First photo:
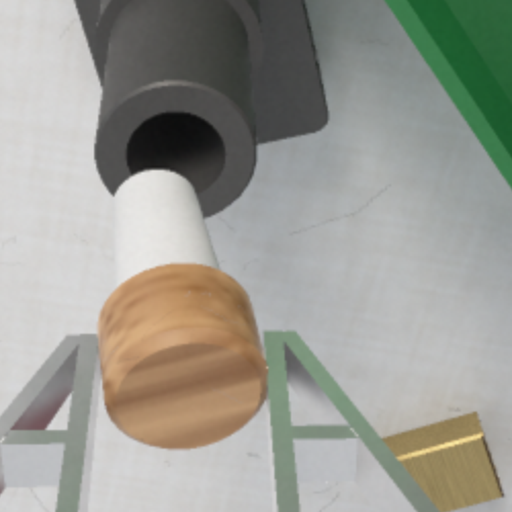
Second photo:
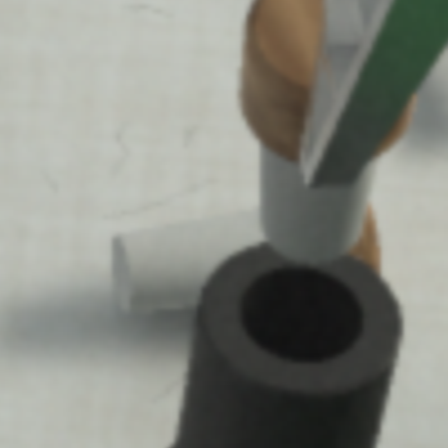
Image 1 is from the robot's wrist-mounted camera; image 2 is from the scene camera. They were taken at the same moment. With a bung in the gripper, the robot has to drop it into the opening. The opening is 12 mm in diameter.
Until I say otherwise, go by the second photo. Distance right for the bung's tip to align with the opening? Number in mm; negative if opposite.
0.8
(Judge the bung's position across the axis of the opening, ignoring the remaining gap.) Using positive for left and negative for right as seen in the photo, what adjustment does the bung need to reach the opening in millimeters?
-0.8 mm
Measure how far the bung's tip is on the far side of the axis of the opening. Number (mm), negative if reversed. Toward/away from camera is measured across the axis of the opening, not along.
2.1
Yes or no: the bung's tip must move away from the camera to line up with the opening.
no
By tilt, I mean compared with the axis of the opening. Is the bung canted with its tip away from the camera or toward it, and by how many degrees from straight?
Tip away from the camera, 8.6°
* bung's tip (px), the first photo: (154, 204)
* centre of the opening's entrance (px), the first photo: (175, 155)
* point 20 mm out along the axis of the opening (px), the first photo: (173, 247)
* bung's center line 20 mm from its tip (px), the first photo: (175, 322)
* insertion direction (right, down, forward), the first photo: [-0.02, -0.49, 0.87]
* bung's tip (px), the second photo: (311, 220)
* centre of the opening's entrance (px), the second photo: (301, 314)
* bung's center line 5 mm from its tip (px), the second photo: (315, 190)
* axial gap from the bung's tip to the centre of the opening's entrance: 11.1 mm
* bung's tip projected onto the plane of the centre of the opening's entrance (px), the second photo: (296, 296)
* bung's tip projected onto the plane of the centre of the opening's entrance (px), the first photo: (157, 156)
